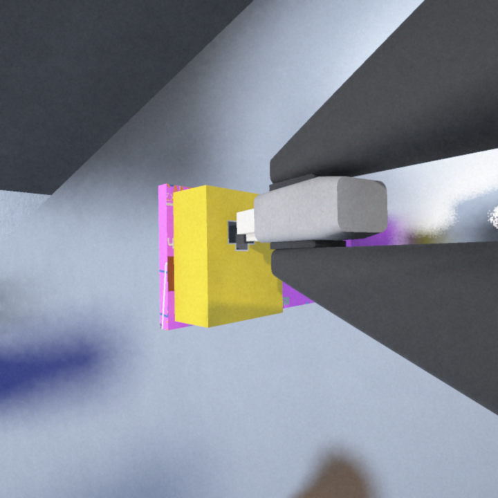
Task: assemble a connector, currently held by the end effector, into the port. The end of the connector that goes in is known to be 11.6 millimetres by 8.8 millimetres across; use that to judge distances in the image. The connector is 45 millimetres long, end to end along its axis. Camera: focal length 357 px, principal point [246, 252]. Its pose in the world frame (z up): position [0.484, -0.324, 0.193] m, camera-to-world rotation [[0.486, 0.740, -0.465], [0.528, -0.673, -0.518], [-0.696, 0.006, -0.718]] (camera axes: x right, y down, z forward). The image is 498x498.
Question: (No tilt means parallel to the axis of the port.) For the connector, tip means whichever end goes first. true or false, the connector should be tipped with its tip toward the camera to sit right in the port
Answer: true

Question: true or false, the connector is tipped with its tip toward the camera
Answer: false

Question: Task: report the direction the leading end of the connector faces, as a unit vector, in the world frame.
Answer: [-0.63, -0.72, -0.27]

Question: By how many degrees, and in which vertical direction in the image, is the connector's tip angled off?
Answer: 2° down

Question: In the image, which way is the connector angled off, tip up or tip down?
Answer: Tip down

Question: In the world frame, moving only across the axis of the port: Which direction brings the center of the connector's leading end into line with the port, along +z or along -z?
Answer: -z

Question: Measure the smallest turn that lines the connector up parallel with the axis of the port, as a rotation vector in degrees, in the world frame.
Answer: [-12, 11, 0]

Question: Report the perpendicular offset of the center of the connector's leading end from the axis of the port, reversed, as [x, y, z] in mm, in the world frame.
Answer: [1.8, -1.6, -1.0]

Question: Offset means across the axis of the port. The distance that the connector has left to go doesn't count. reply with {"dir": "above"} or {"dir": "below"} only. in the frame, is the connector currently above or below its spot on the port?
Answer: {"dir": "above"}

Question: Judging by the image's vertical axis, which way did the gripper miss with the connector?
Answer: Up

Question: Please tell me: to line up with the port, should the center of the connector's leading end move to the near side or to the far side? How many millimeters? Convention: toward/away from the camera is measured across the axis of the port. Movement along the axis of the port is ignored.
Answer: 0.8 mm to the far side

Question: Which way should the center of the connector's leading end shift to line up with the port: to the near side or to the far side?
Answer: Far side

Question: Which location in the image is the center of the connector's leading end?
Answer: [252, 224]

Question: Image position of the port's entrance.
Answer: [241, 232]

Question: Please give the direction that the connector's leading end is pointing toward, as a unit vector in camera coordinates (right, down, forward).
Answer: [-0.50, 0.02, 0.87]

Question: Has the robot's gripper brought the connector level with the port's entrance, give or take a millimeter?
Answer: No

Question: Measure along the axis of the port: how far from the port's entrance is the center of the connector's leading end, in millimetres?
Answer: 6.0 mm

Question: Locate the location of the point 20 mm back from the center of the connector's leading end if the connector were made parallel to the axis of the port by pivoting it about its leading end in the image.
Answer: [304, 218]

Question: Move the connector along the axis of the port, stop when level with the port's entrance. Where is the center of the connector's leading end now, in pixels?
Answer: [239, 225]
